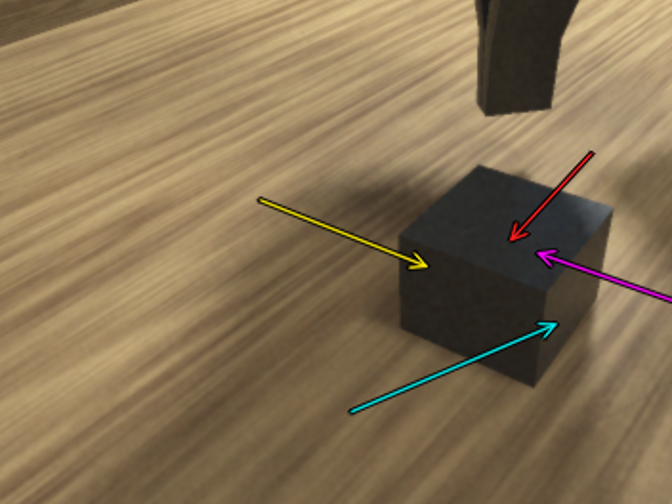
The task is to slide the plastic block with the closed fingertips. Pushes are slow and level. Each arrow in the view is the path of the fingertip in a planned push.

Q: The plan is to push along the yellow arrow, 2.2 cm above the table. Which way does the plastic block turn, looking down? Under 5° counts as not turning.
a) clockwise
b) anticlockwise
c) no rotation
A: b
